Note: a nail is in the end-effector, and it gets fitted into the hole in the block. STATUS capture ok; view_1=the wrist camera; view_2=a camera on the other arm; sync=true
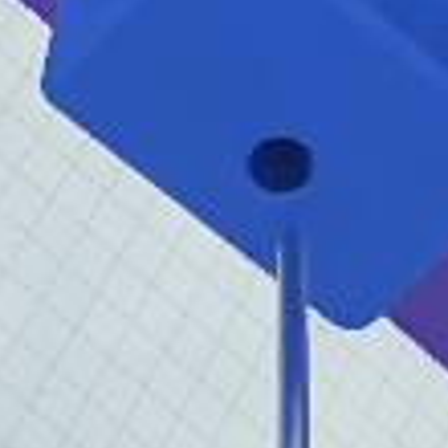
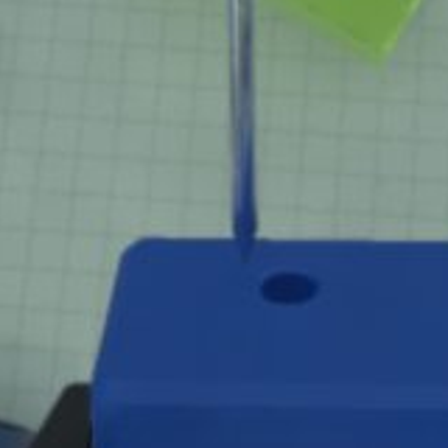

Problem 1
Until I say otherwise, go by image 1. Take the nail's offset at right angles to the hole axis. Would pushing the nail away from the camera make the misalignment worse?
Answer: Yes
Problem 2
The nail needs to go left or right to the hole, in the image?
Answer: Left
